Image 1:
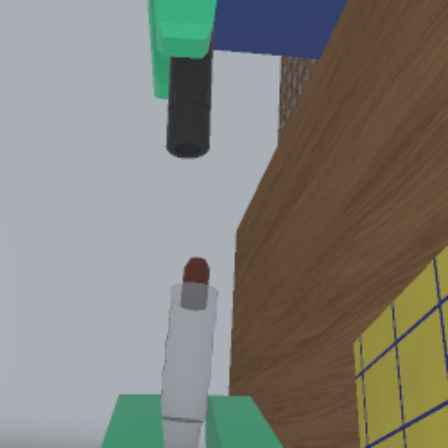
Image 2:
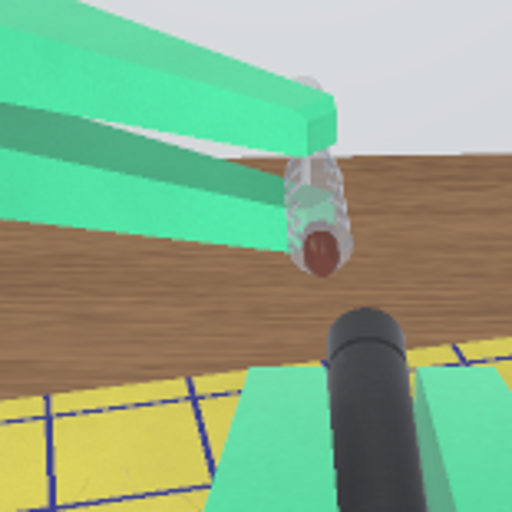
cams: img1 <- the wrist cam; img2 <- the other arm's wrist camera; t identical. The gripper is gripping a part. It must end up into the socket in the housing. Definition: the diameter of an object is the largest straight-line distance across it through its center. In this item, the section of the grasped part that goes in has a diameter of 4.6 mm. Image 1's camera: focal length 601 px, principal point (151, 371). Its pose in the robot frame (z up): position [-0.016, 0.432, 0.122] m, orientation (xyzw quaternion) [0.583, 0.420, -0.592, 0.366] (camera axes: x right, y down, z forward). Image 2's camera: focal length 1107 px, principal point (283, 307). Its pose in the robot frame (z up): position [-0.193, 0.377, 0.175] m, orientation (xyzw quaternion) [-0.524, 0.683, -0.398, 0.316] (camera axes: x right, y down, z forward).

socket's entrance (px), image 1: (187, 149)
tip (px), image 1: (197, 260)
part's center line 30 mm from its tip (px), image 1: (180, 429)
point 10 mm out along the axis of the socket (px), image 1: (185, 201)
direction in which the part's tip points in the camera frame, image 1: [0.11, -0.98, 0.17]
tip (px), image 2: (323, 267)
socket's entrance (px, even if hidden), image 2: (365, 340)
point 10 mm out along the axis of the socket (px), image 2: (362, 297)
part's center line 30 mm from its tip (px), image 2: (311, 167)
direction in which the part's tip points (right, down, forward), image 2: [0.03, 0.52, -0.85]
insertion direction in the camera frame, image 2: [-0.03, 0.46, -0.89]
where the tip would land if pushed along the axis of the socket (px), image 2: (323, 357)
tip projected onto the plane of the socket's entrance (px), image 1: (202, 138)
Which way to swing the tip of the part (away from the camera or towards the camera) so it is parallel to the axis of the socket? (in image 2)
towards
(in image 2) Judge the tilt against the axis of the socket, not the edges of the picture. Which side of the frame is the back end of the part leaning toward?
Left
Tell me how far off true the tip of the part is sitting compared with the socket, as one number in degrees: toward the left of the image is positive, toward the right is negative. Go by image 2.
-3°
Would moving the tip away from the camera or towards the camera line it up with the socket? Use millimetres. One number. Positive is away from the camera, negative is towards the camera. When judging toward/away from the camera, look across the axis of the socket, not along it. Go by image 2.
-2.0
